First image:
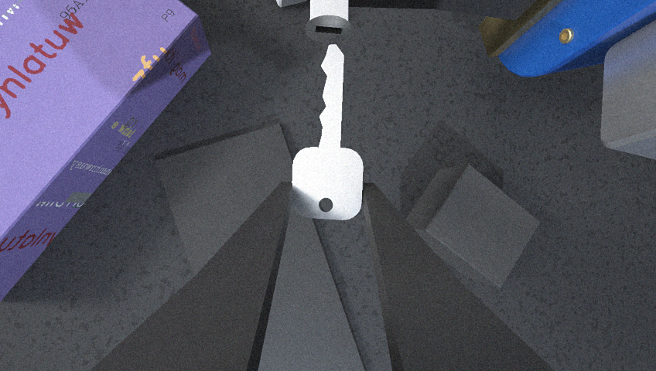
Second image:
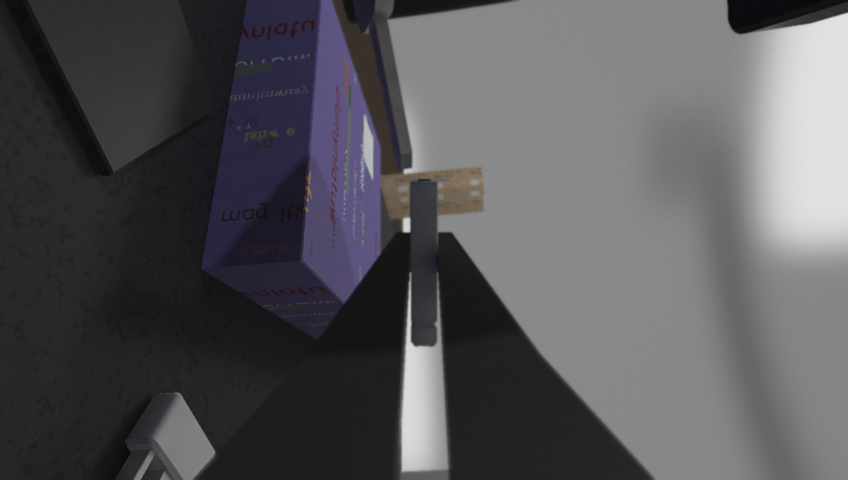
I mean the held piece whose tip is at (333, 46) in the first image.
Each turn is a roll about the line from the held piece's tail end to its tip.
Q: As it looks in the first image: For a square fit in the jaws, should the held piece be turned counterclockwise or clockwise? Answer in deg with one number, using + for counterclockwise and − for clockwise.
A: -10
